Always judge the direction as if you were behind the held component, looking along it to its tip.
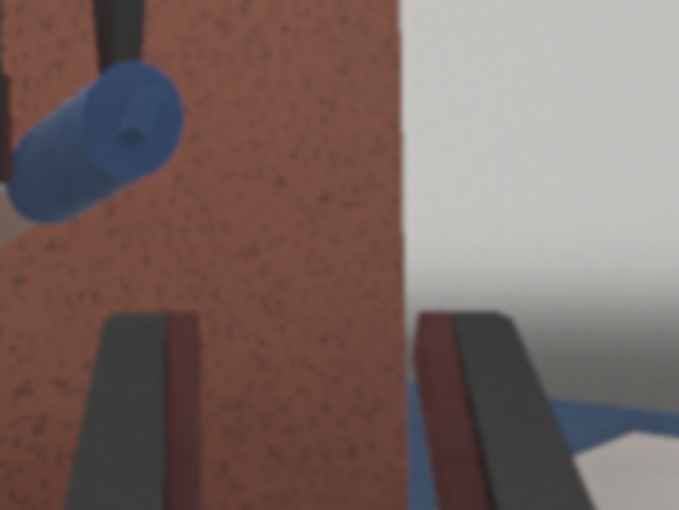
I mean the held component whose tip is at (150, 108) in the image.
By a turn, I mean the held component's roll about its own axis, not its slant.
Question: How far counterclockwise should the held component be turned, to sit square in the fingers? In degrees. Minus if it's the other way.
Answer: -27
